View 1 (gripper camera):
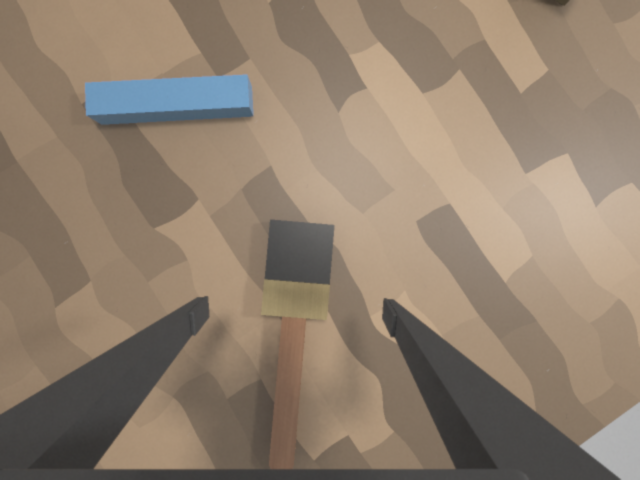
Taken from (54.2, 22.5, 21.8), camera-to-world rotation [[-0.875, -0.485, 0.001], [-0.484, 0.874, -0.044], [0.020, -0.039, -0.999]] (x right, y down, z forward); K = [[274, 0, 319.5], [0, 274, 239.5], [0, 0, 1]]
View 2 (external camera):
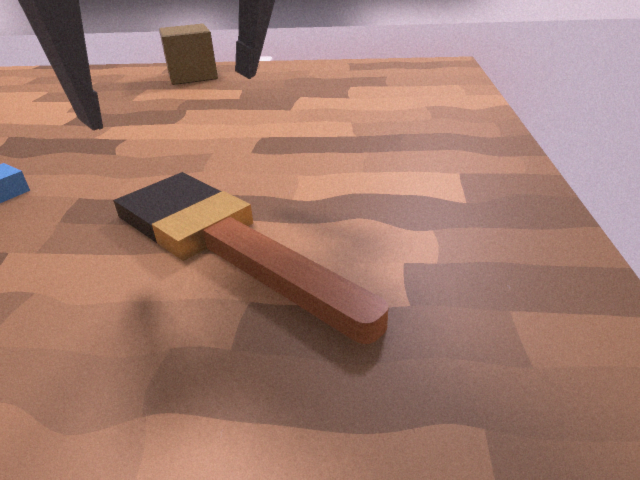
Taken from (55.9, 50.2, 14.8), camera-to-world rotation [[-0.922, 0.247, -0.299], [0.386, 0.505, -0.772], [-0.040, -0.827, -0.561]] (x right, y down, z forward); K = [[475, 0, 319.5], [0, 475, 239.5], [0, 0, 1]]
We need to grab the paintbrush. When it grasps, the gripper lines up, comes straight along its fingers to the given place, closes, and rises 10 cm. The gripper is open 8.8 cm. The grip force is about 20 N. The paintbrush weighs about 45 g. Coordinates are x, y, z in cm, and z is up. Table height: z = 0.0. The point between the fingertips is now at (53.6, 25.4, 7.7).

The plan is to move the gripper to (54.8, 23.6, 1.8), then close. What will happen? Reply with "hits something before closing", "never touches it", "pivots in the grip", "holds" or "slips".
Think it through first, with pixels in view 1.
Open fingertips: (238, 259) and (359, 260)
Their height above the table: 1.8 cm
Way in: clear.
Between the pads: nothing. They close 0.4 cm short of it.
Answer: never touches it
